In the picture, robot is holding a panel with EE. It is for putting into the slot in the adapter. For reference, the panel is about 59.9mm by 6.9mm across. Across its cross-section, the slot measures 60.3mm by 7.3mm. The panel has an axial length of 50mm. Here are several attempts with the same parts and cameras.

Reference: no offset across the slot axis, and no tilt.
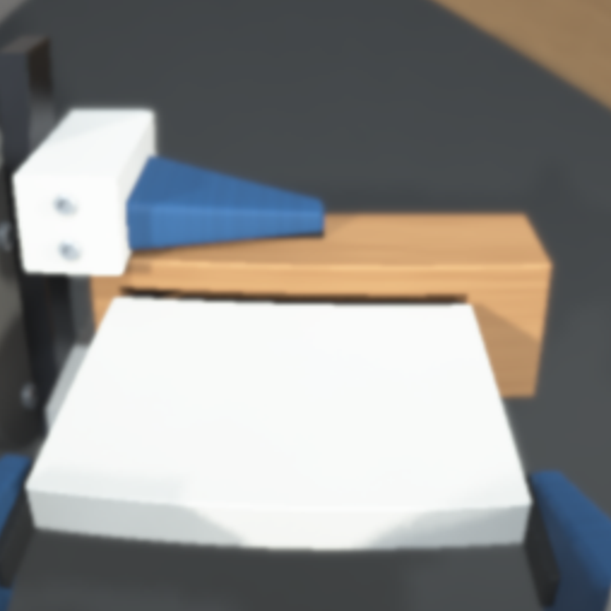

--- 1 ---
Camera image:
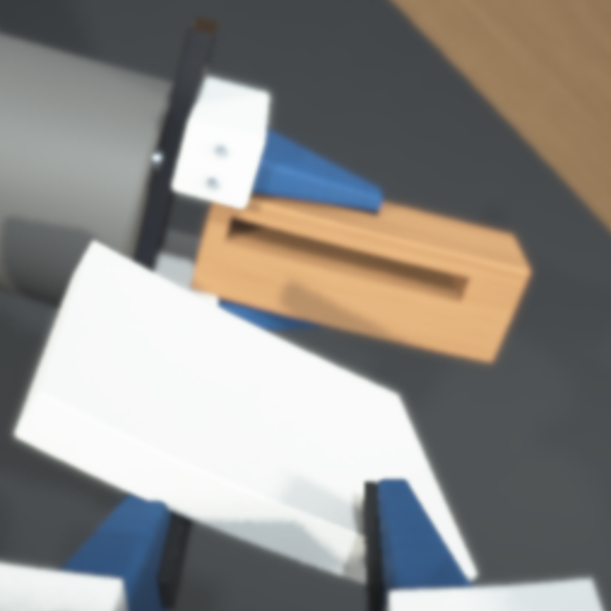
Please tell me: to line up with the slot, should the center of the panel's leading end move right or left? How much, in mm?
20.6 mm right

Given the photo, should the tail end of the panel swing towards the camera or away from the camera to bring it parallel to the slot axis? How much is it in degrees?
5 degrees away
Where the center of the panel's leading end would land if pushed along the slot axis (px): (264, 206)

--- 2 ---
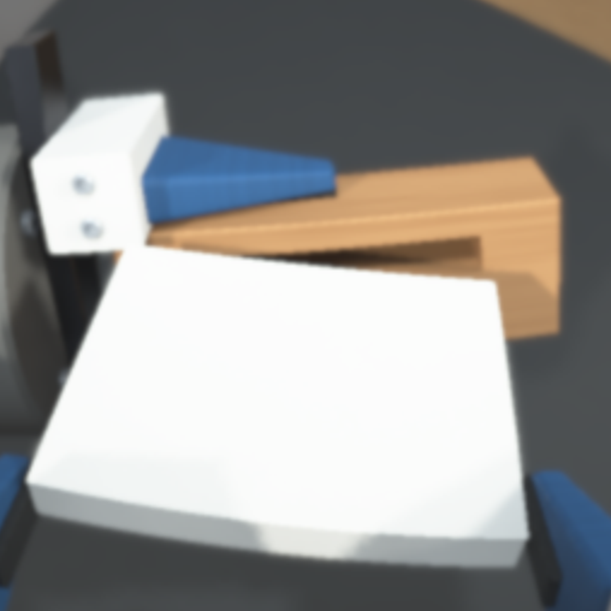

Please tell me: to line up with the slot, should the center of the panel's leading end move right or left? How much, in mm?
0.6 mm right

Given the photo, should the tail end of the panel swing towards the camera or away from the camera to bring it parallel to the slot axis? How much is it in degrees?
12 degrees towards
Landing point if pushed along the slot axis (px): (309, 252)

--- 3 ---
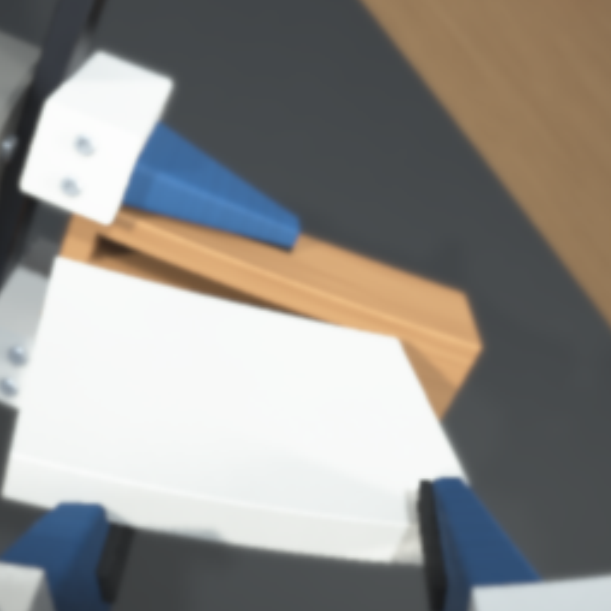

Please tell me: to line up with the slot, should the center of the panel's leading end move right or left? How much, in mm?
2.6 mm right
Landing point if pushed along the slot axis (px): (234, 285)

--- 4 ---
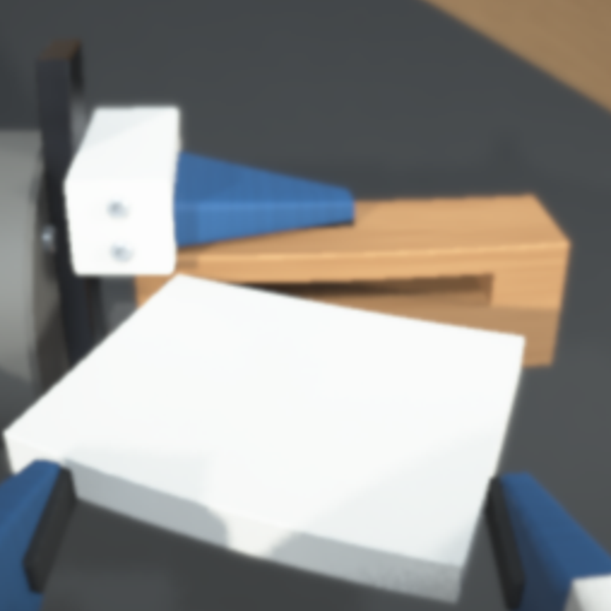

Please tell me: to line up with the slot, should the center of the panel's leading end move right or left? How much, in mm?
0.6 mm left

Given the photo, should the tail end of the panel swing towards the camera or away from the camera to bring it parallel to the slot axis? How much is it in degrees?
5 degrees away
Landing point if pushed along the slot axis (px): (332, 283)

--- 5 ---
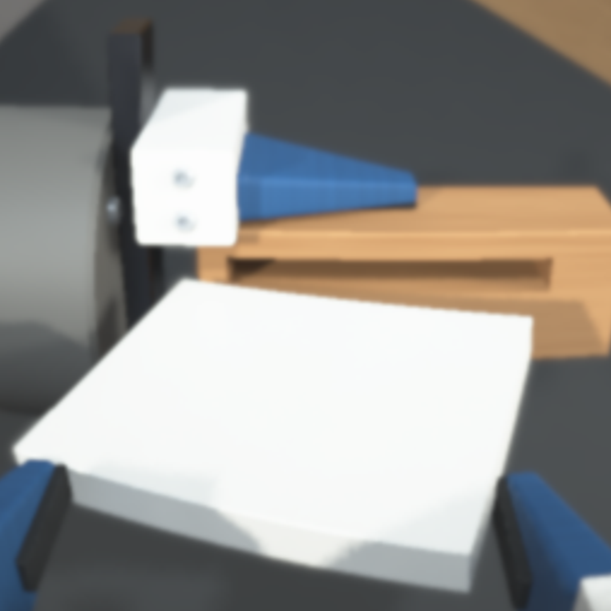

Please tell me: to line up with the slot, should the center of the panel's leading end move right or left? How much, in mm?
8.1 mm right

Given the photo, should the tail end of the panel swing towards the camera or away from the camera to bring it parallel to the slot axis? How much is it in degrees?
1 degree towards
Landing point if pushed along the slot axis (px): (346, 272)

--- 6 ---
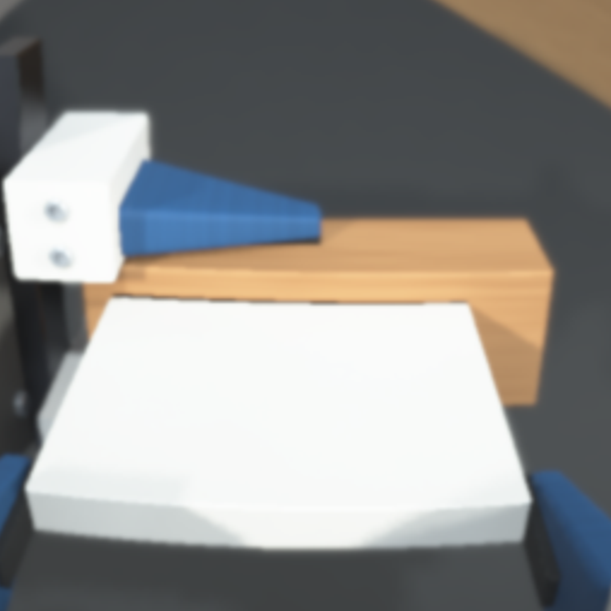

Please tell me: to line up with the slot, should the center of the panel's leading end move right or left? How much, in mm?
0.0 mm

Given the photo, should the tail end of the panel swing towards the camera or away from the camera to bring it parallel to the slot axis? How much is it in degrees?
0 degrees
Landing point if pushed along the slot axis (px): (288, 319)

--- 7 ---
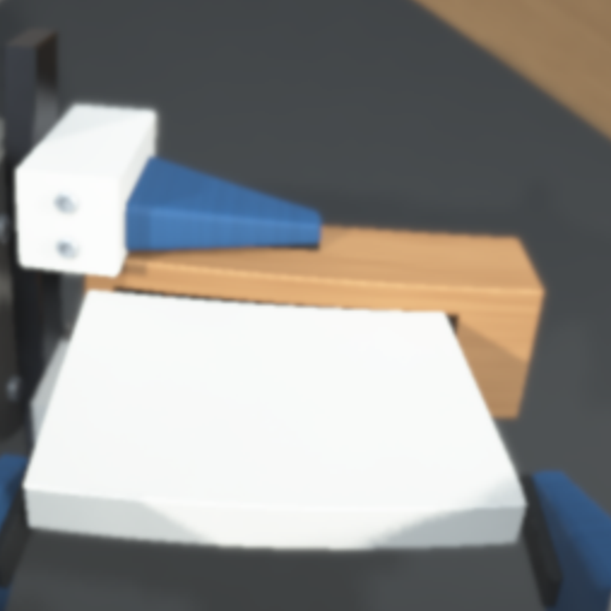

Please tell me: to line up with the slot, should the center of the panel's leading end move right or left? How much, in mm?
2.9 mm right

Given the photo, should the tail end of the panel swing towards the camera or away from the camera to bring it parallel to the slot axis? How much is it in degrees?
1 degree away
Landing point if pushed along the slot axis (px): (268, 311)
